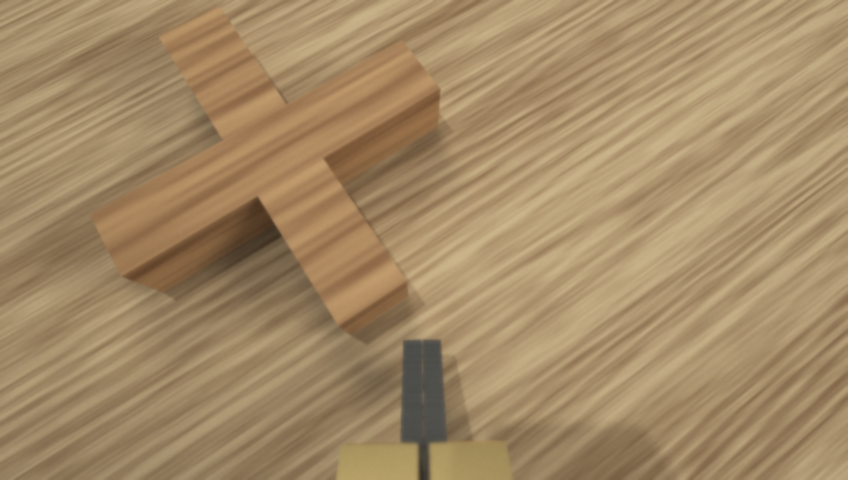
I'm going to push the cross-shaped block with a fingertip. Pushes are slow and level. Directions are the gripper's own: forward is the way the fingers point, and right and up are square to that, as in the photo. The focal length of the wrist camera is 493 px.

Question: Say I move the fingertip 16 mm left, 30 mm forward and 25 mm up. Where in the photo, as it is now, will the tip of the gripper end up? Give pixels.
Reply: [366, 224]

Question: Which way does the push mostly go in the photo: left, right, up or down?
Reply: up

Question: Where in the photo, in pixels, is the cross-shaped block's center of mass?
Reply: [282, 165]

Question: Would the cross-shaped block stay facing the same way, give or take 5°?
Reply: No
